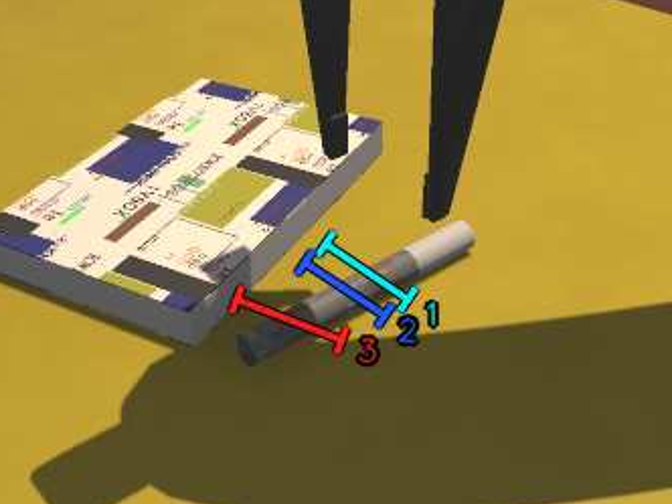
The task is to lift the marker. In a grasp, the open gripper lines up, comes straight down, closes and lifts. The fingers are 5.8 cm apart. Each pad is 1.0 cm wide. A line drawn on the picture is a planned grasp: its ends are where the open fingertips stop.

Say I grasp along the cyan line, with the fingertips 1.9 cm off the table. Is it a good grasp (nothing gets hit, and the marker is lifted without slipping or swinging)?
No
